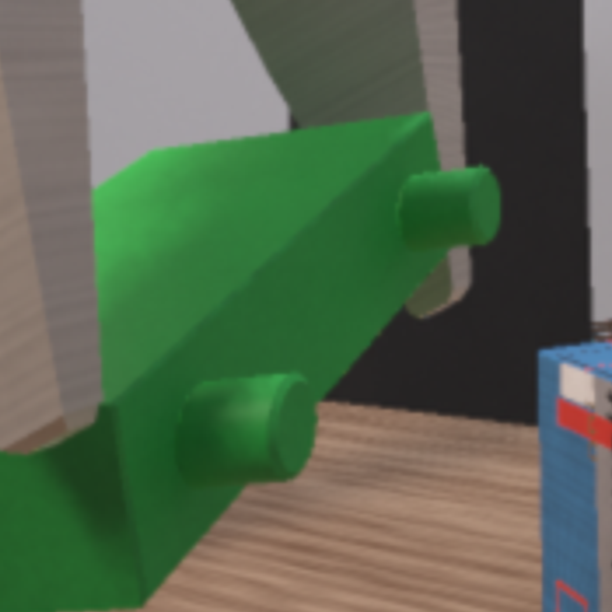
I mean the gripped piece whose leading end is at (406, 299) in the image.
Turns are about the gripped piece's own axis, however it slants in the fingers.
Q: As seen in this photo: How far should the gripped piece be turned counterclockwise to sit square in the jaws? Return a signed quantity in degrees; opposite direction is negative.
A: -18
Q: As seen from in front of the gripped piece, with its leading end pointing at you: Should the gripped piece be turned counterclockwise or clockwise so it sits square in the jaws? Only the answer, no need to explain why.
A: clockwise
